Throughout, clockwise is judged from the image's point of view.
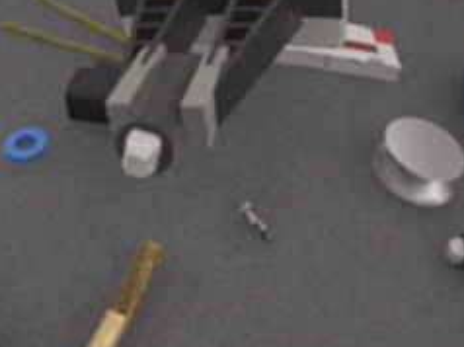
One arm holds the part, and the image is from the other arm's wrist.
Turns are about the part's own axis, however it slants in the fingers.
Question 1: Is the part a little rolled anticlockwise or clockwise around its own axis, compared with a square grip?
Clockwise
